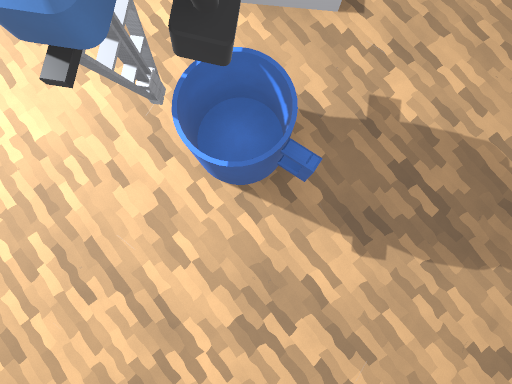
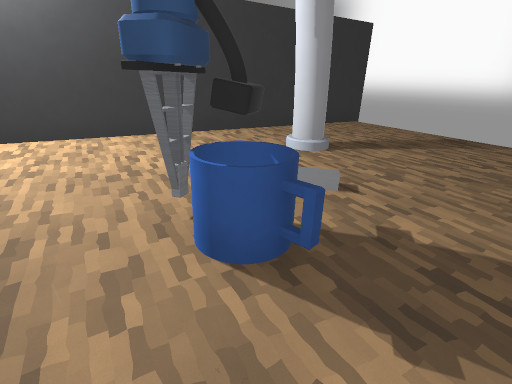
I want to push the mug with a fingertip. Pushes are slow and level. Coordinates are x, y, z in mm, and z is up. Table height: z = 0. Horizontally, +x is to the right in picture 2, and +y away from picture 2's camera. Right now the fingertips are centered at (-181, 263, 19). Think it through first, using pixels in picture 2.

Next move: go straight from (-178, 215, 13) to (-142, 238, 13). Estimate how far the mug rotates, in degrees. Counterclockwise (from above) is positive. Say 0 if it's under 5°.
Center of mass: (248, 205)
Path: (171, 222) to (216, 212)
Looking along the push, its line passes 36 mm left of the center of mass.
Pushing on the left turns it clockwise.
Answer: -21
